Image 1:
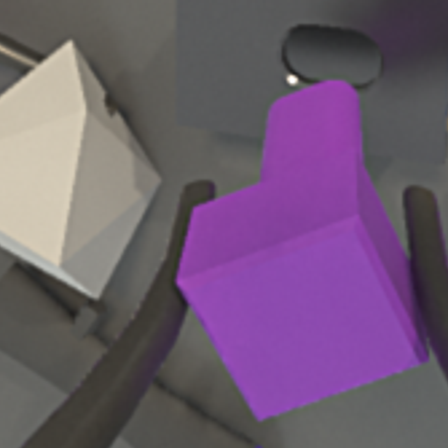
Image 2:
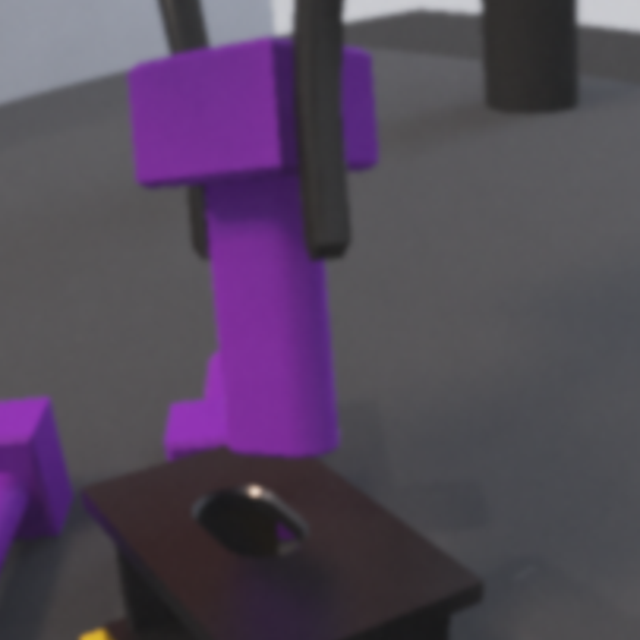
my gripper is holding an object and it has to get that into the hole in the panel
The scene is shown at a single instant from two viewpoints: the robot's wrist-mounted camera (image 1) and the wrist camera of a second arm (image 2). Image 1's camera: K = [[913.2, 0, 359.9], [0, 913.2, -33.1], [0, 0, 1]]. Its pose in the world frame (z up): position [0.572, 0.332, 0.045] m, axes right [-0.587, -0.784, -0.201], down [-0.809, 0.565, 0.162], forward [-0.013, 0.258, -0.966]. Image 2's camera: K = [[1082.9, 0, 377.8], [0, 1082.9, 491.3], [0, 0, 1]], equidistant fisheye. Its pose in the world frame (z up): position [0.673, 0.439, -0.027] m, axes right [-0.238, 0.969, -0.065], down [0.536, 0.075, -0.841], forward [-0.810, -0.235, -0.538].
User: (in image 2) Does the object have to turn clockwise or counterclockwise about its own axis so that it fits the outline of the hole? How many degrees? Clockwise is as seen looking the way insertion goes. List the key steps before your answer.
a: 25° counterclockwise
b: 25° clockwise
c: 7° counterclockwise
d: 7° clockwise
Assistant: Across its tip, its midline runs from (239,445) to (330,452)
Matched to the hole, that would run from (257,440) to (312,457)
So it's rolled about 25° counterclockwise
=> b

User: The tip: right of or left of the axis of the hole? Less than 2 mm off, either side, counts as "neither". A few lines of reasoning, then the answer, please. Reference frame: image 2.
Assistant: Tip at (283,448), hole at (249,520)
Gap along the axis ≈ 9.4 mm
Pushed straight in, it lands at (286,509)
Its miss has a component of 37.0 px right
Scale that way ≈ 7.27 px/mm
Offset = 37.0 / 7.27 = 5.1 mm
=> right

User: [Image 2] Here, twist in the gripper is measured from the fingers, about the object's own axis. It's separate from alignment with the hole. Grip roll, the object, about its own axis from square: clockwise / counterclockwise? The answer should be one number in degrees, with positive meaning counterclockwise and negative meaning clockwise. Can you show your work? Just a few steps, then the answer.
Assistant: Across its tip, its midline runs from (239,445) to (330,452)
Square in the fingers, that would run from (257,440) to (312,457)
So it's rolled about 25° counterclockwise
=> +25

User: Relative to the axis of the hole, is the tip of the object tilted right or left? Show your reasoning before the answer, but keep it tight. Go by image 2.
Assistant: Tip at (283,448)
50 mm back along its center line: (252,72)
If it were straight, that would be at (274,71)
The difference has a component of 20.9 px left
At about 8.14 px/mm, that's 20.9 / 8.14 = 2.6 mm
Its rear end leans asin(2.6 / 50) = 3° that way, so its tip points right
=> right

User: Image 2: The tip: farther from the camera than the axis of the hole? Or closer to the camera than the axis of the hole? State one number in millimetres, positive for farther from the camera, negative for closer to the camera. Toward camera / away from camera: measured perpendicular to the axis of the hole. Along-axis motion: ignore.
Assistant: +2.5

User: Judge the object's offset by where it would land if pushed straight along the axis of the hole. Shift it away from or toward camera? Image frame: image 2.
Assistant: Toward

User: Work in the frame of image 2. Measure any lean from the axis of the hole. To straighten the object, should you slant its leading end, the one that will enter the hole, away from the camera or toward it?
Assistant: away

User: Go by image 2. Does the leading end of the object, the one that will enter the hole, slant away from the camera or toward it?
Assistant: toward

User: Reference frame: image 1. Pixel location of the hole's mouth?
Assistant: (329,59)

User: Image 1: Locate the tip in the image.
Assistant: (313,109)

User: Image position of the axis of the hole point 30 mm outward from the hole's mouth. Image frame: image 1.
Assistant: (280,129)

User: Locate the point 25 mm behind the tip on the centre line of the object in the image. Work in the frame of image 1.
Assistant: (310,193)

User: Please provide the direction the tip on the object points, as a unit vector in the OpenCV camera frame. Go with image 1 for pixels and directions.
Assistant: [-0.03, -0.34, 0.94]

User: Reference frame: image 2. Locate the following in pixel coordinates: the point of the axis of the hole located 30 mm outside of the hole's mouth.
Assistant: (238,312)

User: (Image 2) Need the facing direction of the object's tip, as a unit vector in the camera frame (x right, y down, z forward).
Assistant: [0.07, 0.96, 0.27]

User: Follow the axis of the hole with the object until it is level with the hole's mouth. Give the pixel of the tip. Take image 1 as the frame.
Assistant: (327,88)

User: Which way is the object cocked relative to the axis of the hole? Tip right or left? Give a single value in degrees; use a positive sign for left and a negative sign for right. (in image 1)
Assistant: +14

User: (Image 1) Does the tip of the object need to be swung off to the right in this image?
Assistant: Yes.

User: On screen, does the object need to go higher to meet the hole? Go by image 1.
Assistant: Yes

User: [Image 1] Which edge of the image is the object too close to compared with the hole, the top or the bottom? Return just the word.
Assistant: bottom
